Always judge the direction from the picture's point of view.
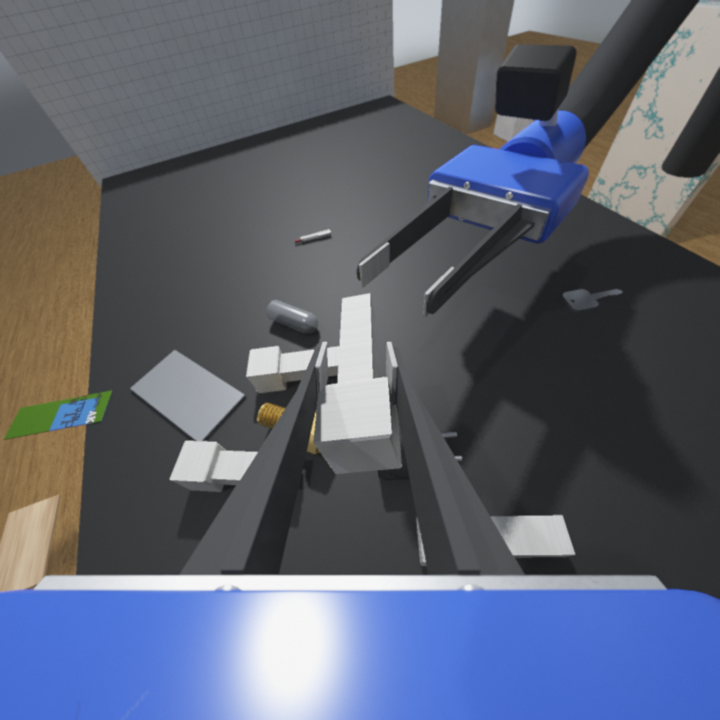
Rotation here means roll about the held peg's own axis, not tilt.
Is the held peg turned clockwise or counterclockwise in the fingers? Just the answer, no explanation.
Counterclockwise
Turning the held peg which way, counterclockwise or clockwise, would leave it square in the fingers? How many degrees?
Clockwise, 13°
